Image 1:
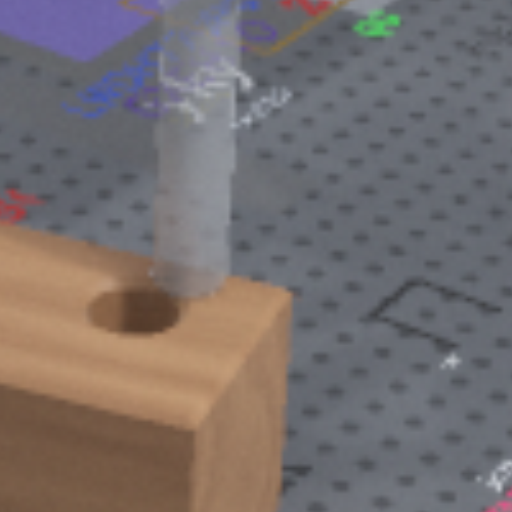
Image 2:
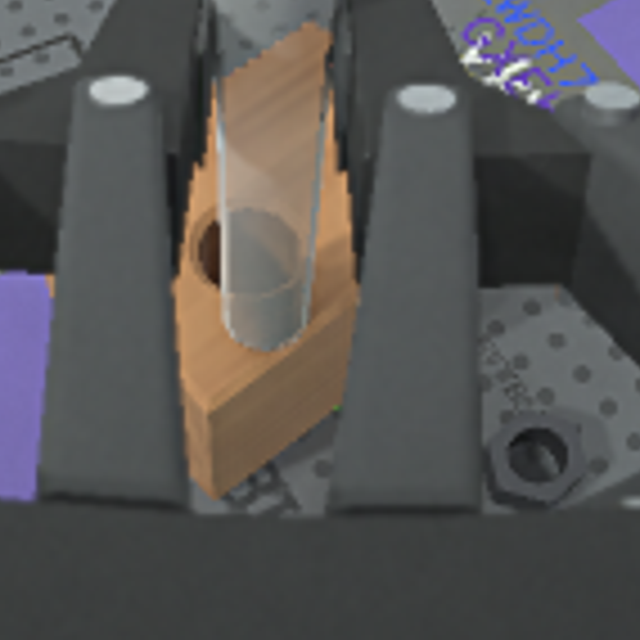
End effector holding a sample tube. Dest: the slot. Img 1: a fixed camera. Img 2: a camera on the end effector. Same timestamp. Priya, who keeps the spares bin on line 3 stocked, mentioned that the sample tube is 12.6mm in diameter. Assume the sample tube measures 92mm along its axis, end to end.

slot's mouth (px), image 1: [132, 305]
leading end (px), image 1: [189, 281]
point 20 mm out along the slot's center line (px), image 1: [136, 202]
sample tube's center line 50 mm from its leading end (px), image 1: [200, 18]
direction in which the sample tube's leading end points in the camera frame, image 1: [-0.05, 0.85, 0.52]
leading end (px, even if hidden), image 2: [265, 315]
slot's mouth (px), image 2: [249, 246]
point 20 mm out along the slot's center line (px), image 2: [249, 179]
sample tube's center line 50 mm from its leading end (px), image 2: [271, 129]
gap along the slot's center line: 0.2 mm
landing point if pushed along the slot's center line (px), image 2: [265, 315]
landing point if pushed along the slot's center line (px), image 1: [189, 282]

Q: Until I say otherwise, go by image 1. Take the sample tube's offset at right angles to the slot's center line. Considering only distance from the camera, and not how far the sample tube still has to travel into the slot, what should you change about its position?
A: Move it closer to the camera

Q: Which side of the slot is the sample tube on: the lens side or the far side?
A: the far side

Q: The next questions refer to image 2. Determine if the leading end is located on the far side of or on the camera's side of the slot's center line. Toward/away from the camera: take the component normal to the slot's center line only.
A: camera's side
